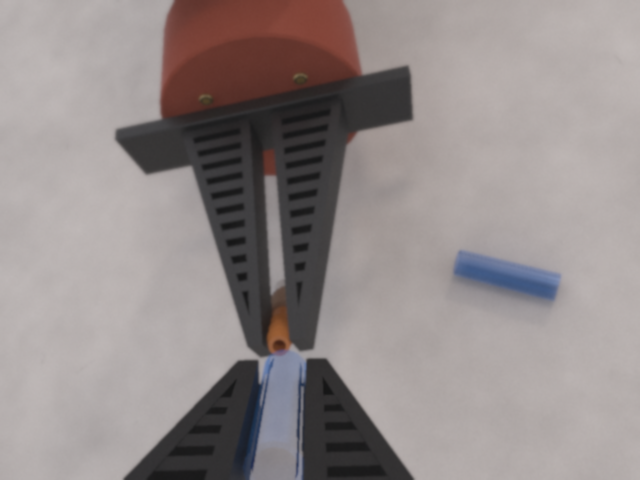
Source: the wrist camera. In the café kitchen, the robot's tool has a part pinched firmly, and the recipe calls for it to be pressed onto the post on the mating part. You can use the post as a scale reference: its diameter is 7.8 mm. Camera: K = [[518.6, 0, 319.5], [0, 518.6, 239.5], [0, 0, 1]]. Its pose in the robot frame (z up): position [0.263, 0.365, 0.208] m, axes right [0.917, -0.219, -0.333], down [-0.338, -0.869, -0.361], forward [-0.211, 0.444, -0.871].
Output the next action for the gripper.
Shift the part 2.4 mm left and 3.7 mm away from the camera. Then push it straight on.

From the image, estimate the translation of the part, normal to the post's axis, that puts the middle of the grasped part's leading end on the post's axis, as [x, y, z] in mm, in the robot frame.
[-3.9, -2.0, -0.8]

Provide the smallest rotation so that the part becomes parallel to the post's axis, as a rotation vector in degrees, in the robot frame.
[0, 0, 0]

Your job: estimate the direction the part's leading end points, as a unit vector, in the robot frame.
[-0.15, 0.61, -0.78]

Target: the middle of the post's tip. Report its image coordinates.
(279, 346)

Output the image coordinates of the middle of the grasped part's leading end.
(285, 369)

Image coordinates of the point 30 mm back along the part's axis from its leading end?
(277, 442)

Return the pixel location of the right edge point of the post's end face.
(289, 347)

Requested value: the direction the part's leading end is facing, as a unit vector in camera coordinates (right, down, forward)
[-0.02, -0.20, 0.98]

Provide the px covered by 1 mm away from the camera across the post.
3.3

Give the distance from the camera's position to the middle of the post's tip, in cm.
15.1 cm

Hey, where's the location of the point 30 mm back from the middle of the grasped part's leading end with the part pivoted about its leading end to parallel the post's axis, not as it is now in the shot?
(277, 442)

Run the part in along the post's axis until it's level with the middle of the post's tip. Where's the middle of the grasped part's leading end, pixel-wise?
(289, 334)

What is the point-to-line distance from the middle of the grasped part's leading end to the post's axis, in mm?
4.4 mm
